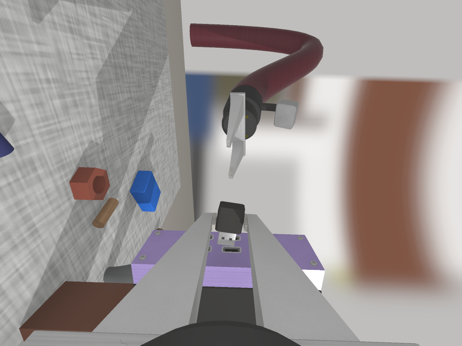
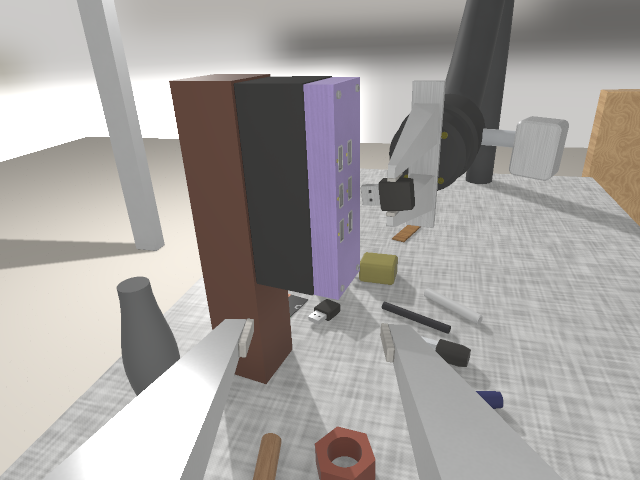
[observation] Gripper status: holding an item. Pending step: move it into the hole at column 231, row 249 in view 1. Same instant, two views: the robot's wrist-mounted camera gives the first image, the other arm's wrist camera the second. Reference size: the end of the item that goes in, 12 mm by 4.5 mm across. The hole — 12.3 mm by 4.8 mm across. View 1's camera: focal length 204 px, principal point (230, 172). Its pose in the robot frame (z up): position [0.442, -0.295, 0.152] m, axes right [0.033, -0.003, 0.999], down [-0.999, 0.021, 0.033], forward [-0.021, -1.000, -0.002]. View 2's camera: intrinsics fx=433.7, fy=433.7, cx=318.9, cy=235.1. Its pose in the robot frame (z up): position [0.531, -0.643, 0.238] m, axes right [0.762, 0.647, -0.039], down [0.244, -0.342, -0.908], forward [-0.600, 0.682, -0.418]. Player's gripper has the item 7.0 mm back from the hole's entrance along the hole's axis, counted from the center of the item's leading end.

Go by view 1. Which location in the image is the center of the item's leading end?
(225, 243)
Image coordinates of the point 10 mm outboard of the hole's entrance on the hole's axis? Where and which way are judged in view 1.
(231, 237)
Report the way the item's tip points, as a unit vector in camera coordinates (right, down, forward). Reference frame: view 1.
[-0.15, 0.94, 0.29]
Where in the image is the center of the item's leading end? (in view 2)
(362, 194)
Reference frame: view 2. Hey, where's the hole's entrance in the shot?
(350, 188)
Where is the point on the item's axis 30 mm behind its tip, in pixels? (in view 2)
(412, 194)
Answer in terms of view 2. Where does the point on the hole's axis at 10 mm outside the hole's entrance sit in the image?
(365, 189)
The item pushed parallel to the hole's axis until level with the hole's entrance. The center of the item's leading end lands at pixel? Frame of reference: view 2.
(351, 193)
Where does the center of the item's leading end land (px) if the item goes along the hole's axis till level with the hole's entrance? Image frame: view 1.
(225, 251)
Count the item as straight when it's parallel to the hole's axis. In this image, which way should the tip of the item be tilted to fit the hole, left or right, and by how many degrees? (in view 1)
Right, 7 degrees
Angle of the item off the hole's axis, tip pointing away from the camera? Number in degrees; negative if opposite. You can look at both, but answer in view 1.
0
